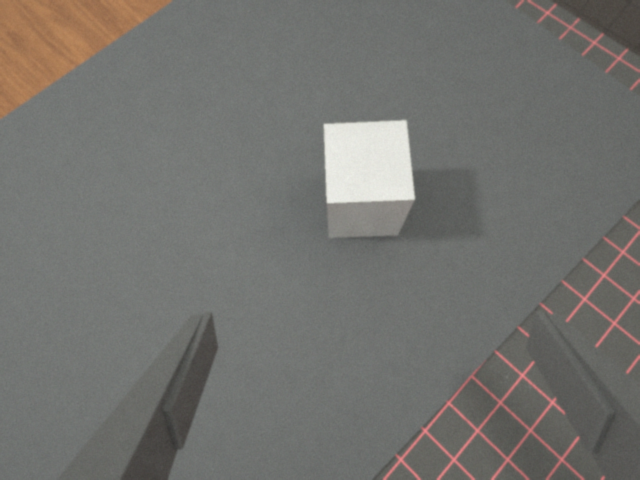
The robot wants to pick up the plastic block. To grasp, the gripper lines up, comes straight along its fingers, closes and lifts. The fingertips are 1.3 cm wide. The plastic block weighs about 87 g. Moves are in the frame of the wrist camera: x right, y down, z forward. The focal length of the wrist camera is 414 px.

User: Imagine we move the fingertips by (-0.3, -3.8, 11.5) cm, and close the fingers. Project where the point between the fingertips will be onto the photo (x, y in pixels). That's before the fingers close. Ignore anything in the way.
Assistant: (339, 216)

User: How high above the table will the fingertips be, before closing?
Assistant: 2.1 cm

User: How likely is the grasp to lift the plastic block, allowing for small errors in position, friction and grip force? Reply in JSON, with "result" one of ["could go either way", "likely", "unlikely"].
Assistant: {"result": "could go either way"}

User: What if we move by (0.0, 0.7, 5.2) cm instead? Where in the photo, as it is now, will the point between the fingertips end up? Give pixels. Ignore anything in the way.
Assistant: (354, 318)

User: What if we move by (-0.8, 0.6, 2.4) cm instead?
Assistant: (337, 332)
